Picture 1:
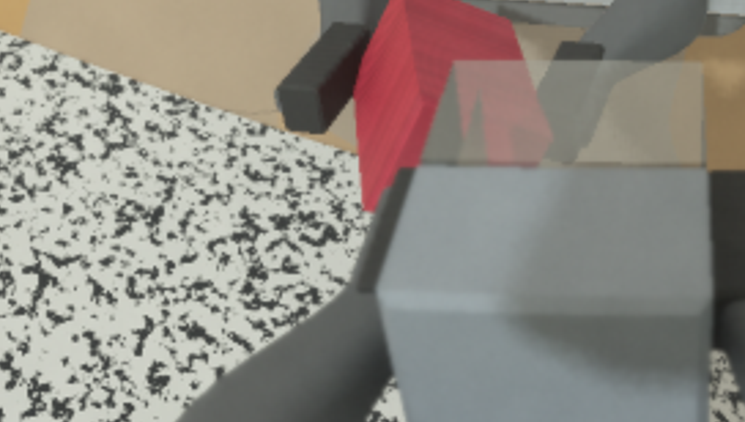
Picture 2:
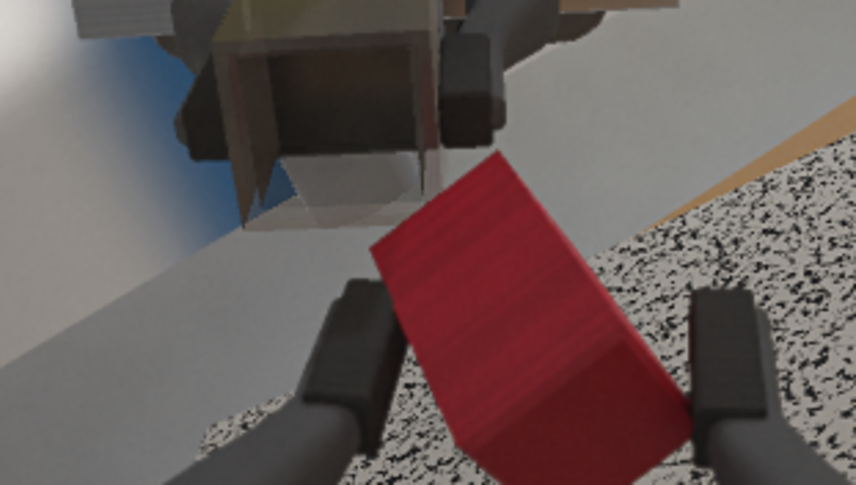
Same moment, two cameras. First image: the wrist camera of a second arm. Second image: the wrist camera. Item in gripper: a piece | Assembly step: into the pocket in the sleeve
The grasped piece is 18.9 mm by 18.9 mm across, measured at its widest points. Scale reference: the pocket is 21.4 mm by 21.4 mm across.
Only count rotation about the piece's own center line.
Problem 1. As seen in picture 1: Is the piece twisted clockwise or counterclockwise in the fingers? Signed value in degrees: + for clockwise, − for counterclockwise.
30
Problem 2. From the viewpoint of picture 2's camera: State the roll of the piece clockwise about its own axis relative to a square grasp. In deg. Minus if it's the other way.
-30
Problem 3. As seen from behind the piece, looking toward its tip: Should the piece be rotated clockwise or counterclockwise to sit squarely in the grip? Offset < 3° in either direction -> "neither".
Clockwise
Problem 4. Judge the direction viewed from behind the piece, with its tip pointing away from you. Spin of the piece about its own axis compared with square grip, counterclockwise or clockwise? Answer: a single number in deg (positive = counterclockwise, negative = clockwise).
30
